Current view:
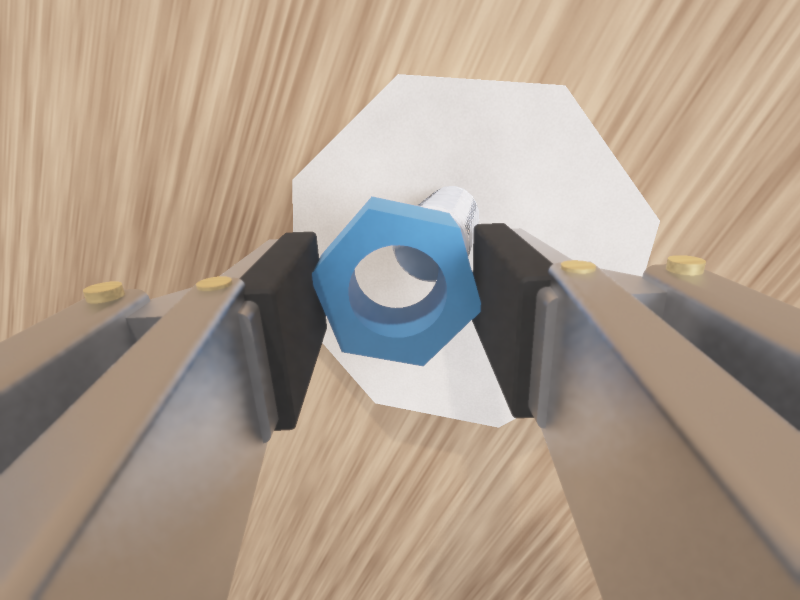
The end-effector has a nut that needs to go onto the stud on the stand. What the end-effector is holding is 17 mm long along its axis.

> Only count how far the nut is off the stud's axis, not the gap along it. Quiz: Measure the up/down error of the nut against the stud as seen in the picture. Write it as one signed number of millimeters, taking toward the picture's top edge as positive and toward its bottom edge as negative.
-5 mm
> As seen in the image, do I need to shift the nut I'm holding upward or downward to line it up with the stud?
upward
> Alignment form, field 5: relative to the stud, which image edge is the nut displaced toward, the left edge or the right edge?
Left edge
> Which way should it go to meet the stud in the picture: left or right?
Right
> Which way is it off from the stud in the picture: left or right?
Left
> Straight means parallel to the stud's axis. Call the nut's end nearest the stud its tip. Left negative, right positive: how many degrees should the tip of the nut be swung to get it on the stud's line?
14°
